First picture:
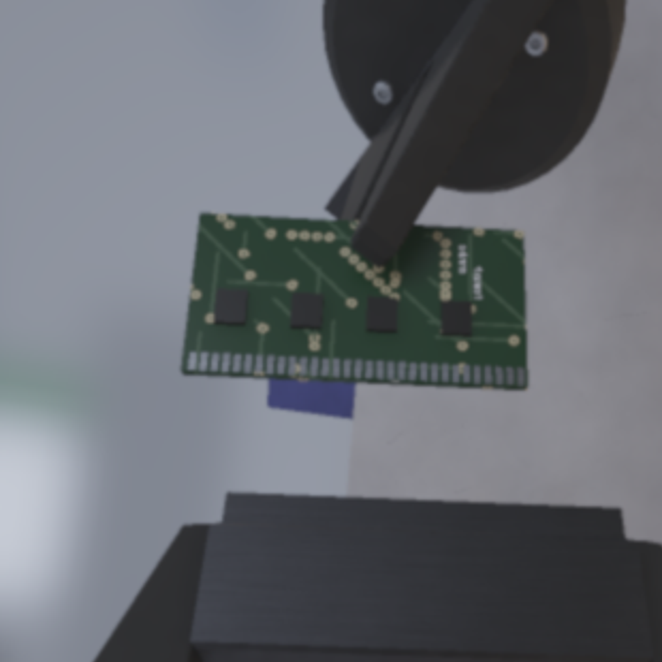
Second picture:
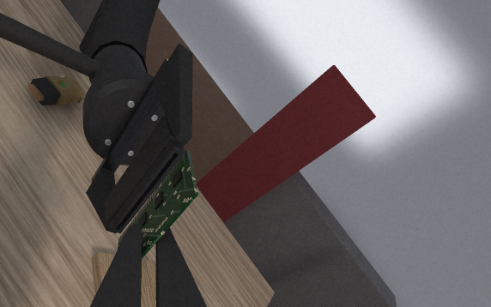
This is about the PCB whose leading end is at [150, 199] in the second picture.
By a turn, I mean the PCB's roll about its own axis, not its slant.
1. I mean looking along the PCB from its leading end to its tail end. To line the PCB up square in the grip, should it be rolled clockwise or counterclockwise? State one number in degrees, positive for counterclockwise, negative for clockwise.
-29
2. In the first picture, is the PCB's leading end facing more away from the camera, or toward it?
Toward
